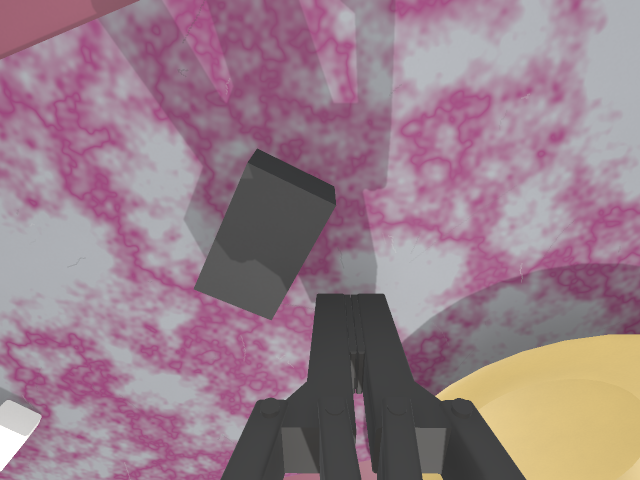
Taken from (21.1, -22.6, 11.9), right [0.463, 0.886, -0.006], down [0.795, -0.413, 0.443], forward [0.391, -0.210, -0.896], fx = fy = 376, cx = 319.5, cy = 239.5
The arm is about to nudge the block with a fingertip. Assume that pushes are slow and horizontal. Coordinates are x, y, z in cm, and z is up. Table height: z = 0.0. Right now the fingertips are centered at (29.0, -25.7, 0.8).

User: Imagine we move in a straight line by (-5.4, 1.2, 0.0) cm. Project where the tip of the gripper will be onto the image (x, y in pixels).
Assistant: (308, 170)

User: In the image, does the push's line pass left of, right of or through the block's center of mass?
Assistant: Right of it

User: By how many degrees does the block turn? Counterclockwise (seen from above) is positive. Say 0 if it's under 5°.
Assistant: 34

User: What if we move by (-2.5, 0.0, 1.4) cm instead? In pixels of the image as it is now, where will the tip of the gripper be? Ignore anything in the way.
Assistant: (317, 282)

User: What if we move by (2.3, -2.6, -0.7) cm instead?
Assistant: (316, 365)
